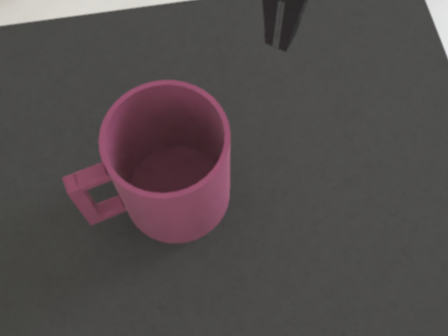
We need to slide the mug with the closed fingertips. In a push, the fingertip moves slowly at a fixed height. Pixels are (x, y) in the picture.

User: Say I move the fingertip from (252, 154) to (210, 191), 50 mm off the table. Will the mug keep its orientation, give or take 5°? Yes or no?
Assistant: No
